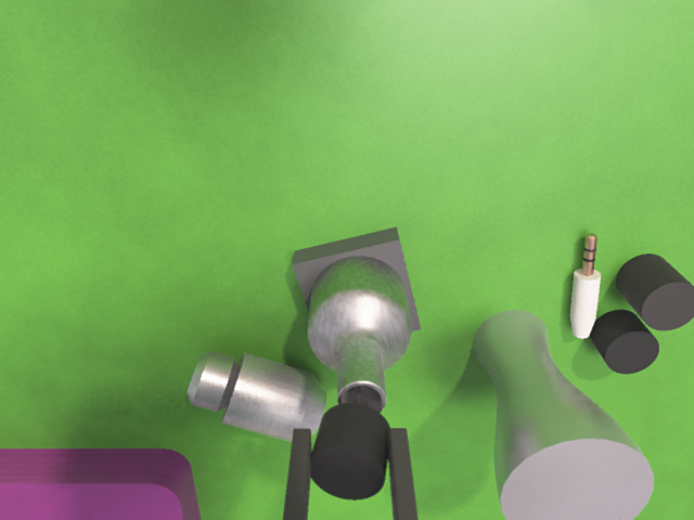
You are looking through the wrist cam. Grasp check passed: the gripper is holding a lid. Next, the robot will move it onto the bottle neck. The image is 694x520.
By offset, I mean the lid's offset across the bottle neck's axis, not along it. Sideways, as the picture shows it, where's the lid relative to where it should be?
Too far left

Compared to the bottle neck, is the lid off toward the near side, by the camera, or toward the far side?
Toward the far side, 6 mm.

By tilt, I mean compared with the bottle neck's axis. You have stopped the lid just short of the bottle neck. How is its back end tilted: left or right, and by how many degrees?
Left, 10°

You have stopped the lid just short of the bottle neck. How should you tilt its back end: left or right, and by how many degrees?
Right, 10°

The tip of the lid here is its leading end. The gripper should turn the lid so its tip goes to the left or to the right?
So the tip goes to the left.
